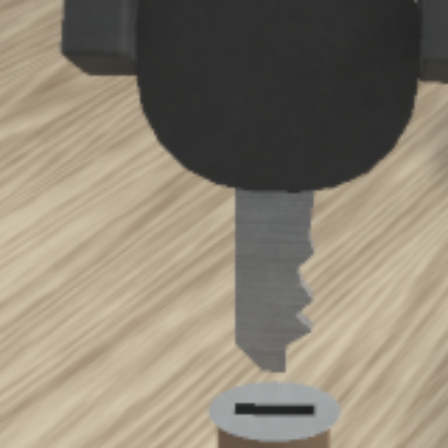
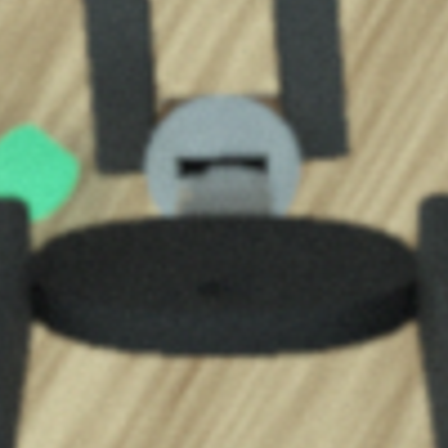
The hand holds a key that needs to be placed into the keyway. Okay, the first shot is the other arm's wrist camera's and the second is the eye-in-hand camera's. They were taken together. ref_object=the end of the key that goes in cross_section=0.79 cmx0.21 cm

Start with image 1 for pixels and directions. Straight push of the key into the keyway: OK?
Not yet. Turn the key 2° counterclockwise, as seen from its rear end. Then guide it straight in.
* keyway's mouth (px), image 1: (274, 410)
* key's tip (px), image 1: (274, 367)
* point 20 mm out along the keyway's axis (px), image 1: (274, 230)
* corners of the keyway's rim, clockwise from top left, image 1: (235, 403), (314, 405), (314, 416), (233, 415)
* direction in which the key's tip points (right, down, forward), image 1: [-0.01, 0.96, 0.28]
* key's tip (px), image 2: (223, 179)
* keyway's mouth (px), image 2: (222, 169)
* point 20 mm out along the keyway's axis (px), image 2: (225, 221)
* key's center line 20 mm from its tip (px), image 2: (224, 234)
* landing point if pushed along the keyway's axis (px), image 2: (222, 167)
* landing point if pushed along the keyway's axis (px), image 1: (274, 411)
